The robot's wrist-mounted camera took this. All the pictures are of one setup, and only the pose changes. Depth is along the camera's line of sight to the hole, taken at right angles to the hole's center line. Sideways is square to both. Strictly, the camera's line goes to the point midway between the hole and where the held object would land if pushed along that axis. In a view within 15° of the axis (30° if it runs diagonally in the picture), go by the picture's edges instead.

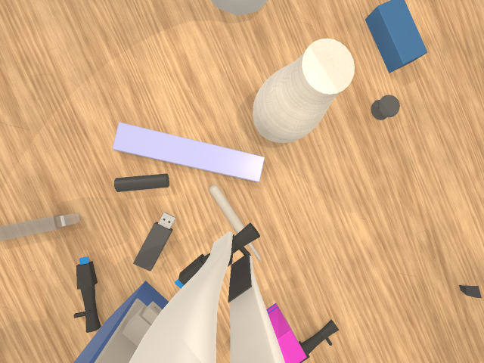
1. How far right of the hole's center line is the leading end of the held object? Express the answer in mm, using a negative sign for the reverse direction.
-2.5
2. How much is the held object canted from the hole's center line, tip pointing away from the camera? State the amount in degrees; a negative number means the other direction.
10.5
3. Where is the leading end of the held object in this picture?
x=178, y=285
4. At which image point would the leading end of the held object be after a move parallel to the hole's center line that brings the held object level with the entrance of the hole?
x=156, y=308
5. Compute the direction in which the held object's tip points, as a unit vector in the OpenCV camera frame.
[-0.79, 0.60, 0.10]
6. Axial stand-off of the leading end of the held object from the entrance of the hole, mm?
20.5 mm

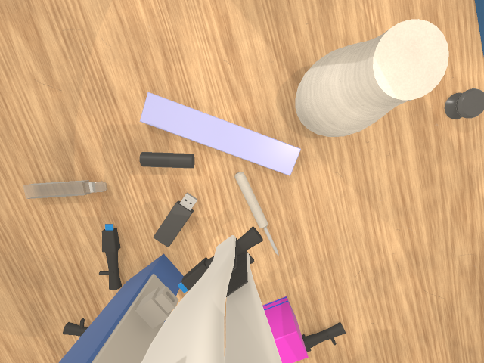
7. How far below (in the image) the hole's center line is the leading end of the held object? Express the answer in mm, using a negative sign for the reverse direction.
0.0
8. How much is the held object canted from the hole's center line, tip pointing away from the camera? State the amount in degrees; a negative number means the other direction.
0.0
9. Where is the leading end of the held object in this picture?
x=181, y=288
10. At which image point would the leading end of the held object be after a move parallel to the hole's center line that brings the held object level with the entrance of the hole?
x=170, y=296
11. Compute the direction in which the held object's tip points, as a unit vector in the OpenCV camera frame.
[-0.79, 0.60, 0.10]
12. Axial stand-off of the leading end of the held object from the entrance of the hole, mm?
9.9 mm

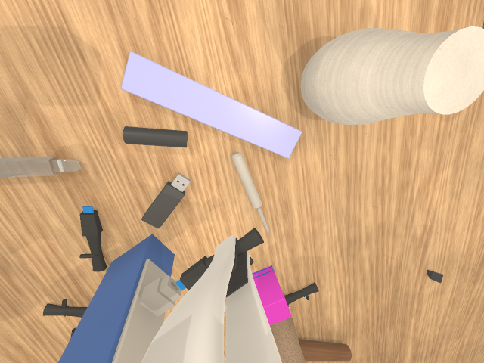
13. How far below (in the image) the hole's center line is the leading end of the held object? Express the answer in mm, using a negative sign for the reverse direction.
1.5
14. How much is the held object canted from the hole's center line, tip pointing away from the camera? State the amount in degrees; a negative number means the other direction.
0.6
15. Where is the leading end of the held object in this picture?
x=179, y=286
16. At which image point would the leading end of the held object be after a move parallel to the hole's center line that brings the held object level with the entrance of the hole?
x=176, y=287
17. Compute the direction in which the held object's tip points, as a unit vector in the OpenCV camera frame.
[-0.83, 0.56, 0.09]
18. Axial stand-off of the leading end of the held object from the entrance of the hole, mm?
2.4 mm

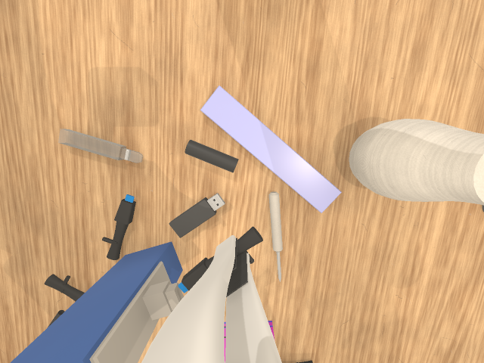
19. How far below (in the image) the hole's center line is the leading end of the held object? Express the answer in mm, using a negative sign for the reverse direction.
-3.4
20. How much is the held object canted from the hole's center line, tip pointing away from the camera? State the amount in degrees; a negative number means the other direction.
9.5
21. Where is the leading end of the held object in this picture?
x=181, y=288
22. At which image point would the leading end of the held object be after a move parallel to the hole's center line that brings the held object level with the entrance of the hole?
x=178, y=289
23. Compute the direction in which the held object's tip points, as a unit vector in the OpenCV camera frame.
[-0.79, 0.60, 0.10]
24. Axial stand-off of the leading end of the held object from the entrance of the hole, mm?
2.0 mm

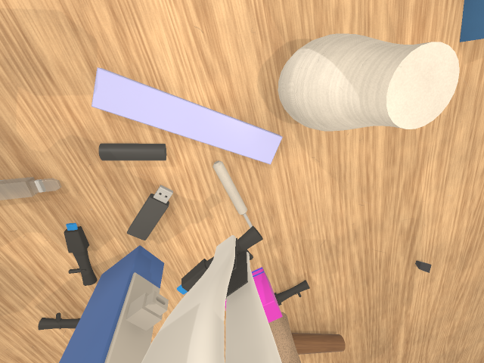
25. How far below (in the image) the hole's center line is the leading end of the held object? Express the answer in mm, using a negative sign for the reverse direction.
2.6
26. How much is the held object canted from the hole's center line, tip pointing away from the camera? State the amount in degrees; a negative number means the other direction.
-3.9
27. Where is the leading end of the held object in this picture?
x=180, y=291
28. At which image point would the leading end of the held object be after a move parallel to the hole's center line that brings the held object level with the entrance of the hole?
x=159, y=306
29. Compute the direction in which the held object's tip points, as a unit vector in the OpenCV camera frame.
[-0.79, 0.61, 0.03]
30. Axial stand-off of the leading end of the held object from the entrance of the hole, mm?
18.2 mm

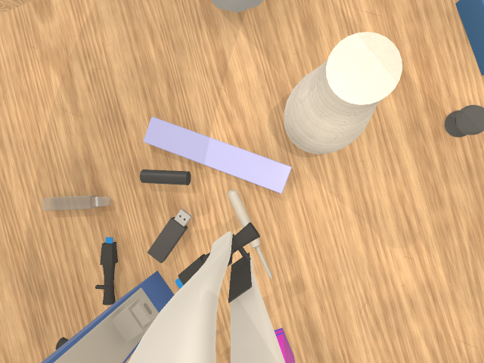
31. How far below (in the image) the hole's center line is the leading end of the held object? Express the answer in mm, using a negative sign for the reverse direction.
-1.0
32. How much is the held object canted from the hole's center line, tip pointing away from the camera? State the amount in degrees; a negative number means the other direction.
0.0
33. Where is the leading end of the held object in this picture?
x=178, y=285
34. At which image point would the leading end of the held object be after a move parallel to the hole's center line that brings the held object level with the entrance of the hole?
x=150, y=305
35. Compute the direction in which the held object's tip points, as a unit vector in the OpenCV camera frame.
[-0.79, 0.60, 0.10]
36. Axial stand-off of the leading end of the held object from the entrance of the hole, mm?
25.6 mm

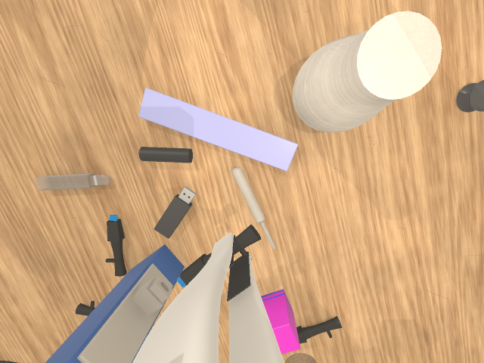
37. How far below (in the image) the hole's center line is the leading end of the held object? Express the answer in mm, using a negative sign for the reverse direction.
4.0
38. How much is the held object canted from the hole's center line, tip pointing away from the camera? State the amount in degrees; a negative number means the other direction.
-0.7
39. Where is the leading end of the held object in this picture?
x=180, y=283
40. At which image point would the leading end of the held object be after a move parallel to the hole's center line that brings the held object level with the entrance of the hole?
x=164, y=293
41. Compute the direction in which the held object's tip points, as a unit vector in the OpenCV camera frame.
[-0.79, 0.58, 0.17]
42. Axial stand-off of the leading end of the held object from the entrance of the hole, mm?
14.7 mm

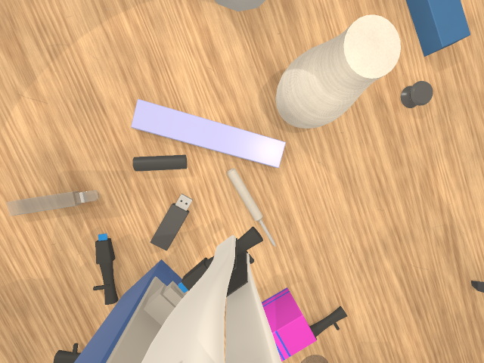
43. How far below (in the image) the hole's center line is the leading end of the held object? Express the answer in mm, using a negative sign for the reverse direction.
0.3
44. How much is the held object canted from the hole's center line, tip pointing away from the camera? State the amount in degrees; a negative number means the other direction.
6.5
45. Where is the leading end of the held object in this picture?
x=181, y=288
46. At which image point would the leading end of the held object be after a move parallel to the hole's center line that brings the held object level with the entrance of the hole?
x=178, y=291
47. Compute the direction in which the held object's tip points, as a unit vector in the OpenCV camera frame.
[-0.79, 0.60, 0.10]
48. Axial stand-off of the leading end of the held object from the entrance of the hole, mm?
2.5 mm
